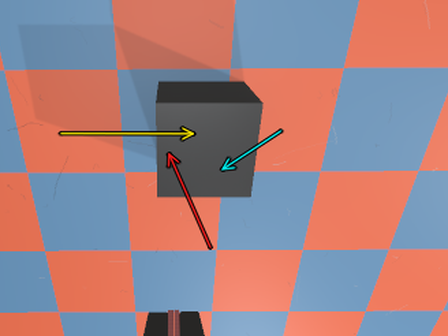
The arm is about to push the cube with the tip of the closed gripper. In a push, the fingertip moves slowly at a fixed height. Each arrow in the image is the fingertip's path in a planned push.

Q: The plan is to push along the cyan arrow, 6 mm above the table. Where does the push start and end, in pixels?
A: From [281, 130] to [222, 169]

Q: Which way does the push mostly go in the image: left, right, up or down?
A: left

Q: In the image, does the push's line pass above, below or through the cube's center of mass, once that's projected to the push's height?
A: Below it

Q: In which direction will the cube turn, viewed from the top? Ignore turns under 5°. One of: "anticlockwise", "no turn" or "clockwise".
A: clockwise
